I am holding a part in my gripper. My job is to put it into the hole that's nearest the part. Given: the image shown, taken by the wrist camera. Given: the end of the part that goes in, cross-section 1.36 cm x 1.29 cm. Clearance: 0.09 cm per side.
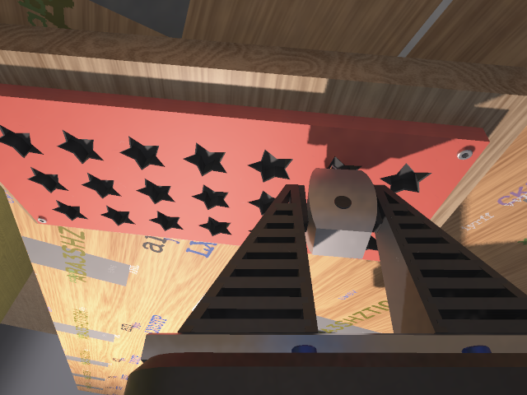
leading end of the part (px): [335, 172]
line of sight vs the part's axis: 40.5 deg
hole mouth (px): [337, 174]
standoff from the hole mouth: 1 mm

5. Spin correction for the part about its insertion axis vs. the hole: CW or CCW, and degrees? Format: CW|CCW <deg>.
CW 3.7

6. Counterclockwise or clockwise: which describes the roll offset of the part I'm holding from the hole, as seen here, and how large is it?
Counterclockwise, 3.7°.

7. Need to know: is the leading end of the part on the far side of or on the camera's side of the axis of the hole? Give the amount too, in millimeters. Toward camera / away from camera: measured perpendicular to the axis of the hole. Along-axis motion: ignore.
camera's side, 2 mm

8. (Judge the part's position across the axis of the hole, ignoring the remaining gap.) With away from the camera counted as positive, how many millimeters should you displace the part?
2 mm
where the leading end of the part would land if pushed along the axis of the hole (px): [335, 170]
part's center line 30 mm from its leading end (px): [339, 235]
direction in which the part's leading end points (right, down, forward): [0.11, -0.70, 0.70]

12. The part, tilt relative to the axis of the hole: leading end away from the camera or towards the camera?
away
